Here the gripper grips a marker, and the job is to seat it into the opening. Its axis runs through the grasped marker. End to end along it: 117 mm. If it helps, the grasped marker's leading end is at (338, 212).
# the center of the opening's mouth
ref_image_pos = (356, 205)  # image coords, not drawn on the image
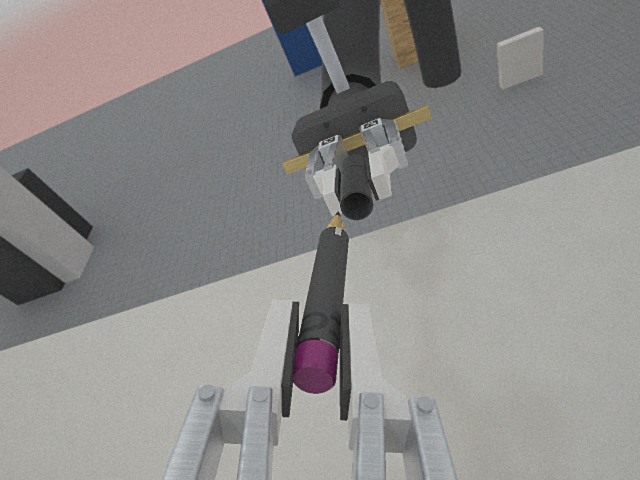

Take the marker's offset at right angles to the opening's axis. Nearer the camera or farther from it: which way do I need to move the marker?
Farther from it.

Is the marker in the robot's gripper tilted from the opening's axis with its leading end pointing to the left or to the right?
right

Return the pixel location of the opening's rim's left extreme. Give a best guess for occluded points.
(342, 206)

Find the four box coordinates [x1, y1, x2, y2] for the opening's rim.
[342, 192, 371, 218]

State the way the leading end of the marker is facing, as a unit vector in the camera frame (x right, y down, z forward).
[0.11, -0.53, 0.84]

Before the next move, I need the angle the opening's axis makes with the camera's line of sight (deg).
26.9°

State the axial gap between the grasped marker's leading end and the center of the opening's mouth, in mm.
10.4 mm

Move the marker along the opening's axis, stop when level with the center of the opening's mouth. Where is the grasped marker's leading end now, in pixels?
(338, 204)

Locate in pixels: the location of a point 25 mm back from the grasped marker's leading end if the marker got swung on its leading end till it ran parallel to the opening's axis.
(337, 235)

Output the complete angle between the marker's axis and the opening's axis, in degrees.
3.1°
